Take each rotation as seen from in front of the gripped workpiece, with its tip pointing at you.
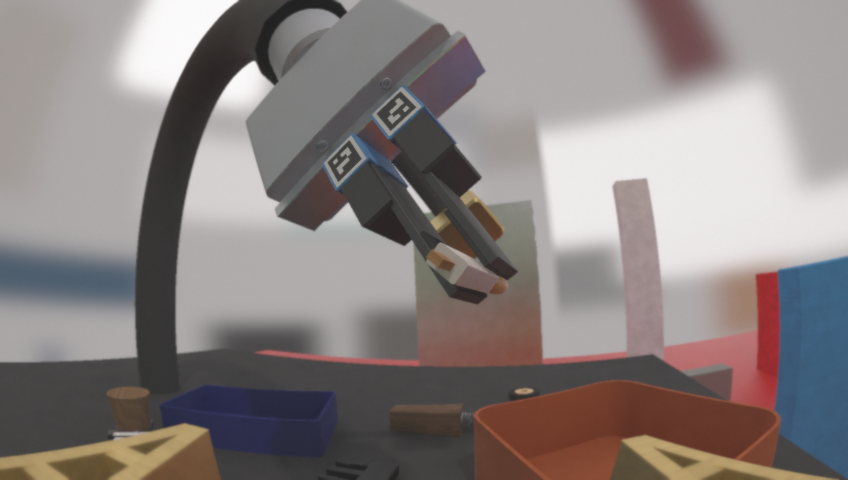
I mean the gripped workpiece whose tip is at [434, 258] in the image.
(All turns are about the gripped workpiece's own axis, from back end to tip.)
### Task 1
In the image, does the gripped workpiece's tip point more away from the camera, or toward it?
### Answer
Toward
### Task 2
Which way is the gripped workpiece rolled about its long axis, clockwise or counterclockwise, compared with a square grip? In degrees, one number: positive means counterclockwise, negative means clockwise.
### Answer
15.0
